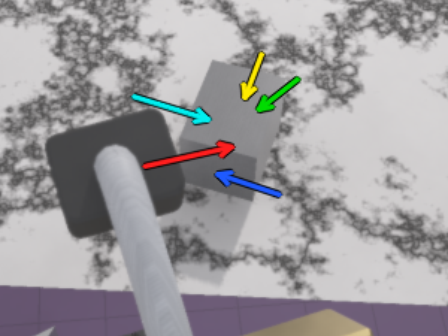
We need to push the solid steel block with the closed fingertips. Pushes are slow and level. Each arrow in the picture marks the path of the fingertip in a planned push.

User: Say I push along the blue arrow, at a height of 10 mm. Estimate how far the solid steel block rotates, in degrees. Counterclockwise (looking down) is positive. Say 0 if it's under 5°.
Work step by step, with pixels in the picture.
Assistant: The push goes from (279, 194) to (218, 174).
In the picture, it goes mostly left.
The center of mass is at (232, 130). Projected to the push's height, it's at (231, 145).
The push's line passes below the center of mass.
Pushing left, below the center of mass, turns it clockwise.
Answer: -40
